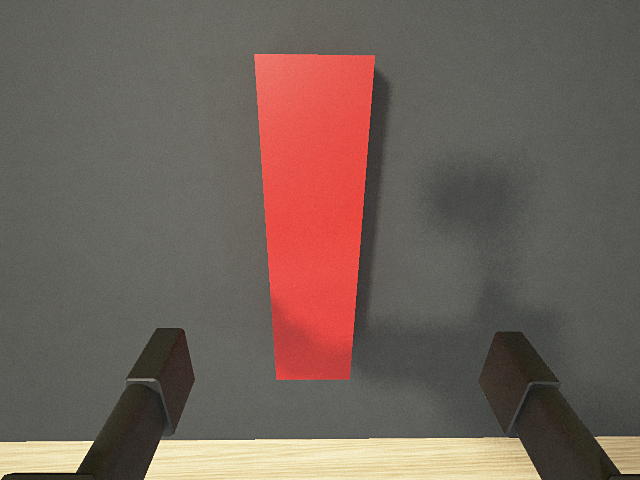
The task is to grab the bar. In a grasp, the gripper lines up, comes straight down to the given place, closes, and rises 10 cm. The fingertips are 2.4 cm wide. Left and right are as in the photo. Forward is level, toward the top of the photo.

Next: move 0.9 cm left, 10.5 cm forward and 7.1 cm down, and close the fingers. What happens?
It's held firmly, and lifts cleanly.

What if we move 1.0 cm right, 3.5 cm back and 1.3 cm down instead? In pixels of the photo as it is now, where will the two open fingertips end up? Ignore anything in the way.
(236, 388) and (477, 390)

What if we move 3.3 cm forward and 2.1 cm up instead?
(141, 324) and (547, 328)

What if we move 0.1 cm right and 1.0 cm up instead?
(182, 377) and (499, 380)

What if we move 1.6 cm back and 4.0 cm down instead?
(223, 317) and (442, 319)

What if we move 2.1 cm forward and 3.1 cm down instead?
(205, 262) and (464, 266)
